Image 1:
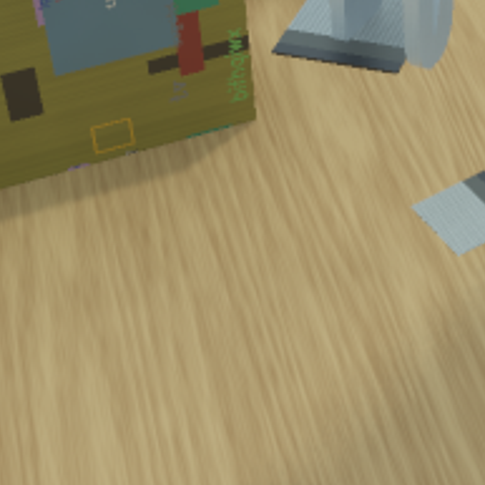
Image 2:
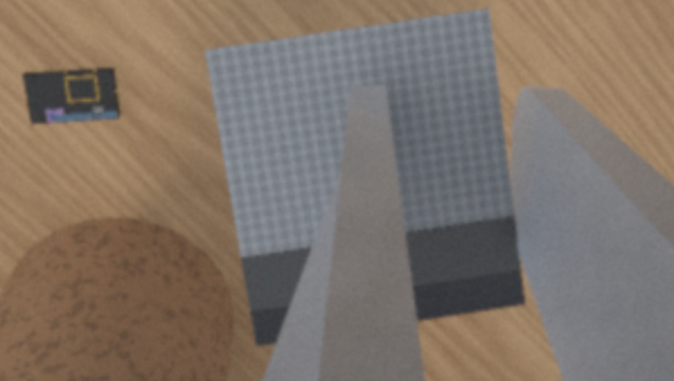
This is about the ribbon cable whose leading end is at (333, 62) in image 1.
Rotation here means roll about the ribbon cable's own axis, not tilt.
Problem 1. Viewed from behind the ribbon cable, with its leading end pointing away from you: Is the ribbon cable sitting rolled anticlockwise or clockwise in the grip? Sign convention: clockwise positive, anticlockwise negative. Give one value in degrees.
-2
